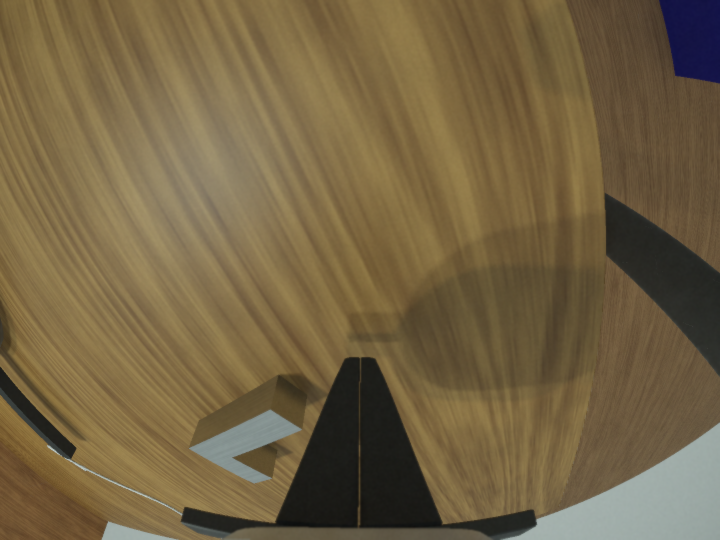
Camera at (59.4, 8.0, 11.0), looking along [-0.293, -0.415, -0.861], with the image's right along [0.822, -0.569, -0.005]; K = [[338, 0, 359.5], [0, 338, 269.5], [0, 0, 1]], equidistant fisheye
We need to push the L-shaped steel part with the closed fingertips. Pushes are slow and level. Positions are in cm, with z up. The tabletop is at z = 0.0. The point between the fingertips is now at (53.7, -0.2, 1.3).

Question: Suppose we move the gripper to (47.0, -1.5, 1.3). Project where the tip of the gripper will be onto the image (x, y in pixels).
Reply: (269, 421)

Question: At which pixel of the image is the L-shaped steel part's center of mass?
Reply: (243, 435)

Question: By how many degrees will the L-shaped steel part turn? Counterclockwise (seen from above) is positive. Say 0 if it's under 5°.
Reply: 0

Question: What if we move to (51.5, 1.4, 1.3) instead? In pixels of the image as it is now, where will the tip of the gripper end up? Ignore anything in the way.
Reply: (294, 358)

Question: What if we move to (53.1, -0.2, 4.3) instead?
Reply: (346, 425)
